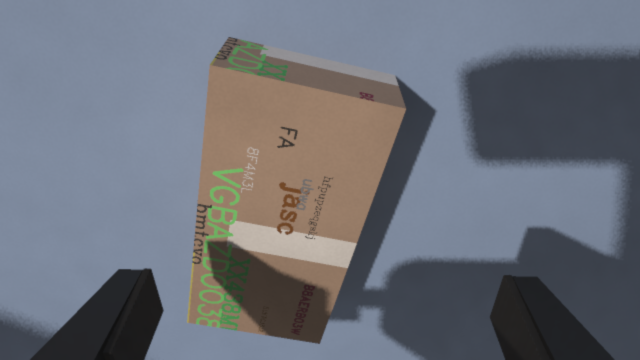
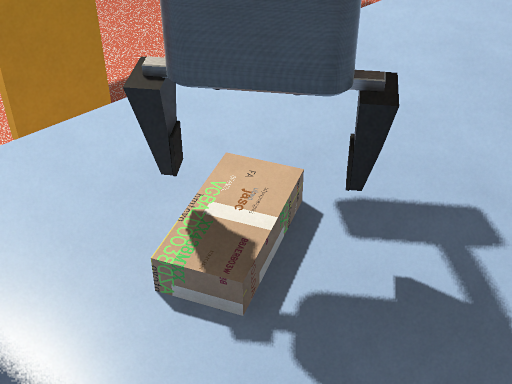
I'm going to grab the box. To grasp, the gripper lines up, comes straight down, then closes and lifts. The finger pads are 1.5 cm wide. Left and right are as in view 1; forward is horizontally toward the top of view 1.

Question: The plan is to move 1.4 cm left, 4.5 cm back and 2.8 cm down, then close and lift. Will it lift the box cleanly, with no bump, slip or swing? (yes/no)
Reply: yes

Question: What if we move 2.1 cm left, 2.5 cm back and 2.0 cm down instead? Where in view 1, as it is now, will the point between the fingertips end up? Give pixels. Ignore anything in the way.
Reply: (258, 296)

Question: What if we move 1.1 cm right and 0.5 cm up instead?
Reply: (370, 308)
